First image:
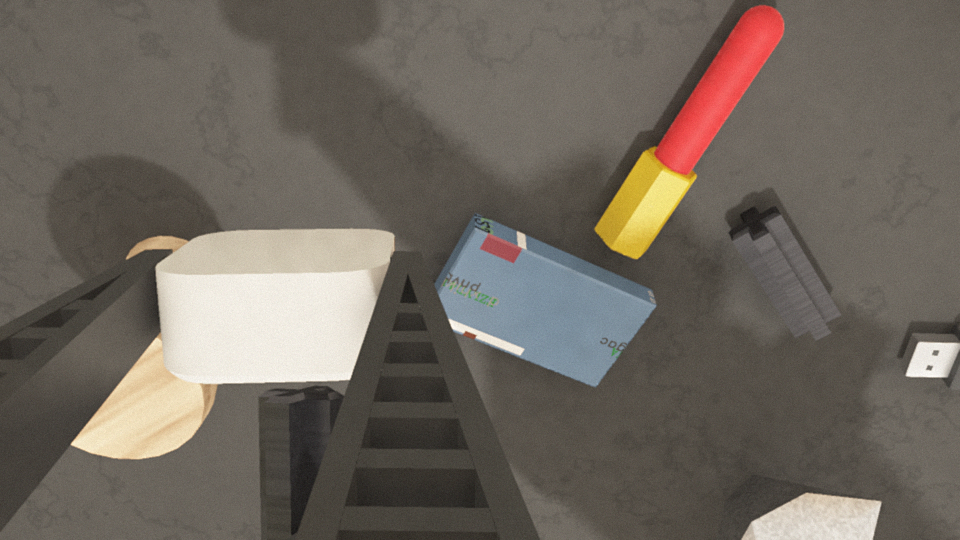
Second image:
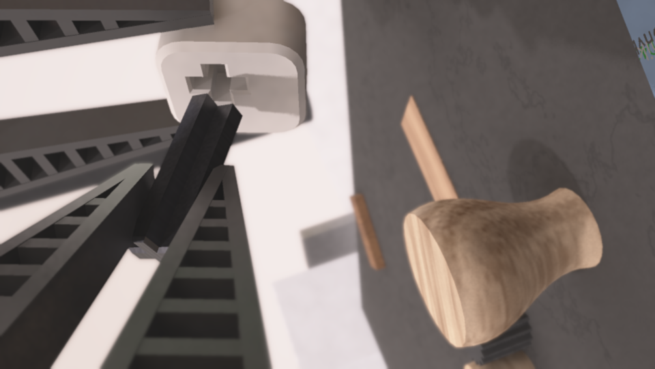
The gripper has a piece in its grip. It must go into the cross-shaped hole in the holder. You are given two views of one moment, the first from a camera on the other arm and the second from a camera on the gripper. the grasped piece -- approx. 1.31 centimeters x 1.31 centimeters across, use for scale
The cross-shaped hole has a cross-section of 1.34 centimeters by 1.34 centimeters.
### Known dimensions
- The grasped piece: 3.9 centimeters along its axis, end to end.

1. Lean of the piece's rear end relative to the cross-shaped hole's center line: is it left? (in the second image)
Yes
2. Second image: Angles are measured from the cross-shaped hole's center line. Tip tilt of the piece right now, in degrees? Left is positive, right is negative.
-11.7°
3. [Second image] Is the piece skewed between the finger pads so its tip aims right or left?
Right
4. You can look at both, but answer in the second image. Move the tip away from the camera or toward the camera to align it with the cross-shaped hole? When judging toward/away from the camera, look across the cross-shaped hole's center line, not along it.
Toward
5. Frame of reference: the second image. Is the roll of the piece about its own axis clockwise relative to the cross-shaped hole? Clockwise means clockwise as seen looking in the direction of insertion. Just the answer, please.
No
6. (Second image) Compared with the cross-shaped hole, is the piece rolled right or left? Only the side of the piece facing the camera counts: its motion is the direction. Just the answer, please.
Left
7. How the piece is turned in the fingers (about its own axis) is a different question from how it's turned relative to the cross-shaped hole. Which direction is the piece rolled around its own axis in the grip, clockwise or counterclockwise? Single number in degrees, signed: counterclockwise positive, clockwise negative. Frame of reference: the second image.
25.7
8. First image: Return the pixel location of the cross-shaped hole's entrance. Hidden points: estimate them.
[311, 353]
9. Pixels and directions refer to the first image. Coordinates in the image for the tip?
[301, 390]
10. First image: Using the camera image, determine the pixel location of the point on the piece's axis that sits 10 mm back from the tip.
[302, 454]
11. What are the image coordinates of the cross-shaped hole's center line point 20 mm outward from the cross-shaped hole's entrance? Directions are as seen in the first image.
[316, 473]
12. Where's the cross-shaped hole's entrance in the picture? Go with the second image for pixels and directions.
[218, 85]
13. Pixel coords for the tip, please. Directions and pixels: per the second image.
[216, 110]
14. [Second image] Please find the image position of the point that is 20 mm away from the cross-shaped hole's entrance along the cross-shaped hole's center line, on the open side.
[208, 154]
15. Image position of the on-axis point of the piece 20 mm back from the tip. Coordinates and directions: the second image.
[187, 179]
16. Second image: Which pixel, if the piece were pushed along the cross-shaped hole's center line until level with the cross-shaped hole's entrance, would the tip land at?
[219, 90]
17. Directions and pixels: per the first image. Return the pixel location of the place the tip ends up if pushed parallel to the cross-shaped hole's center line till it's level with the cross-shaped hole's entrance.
[299, 354]
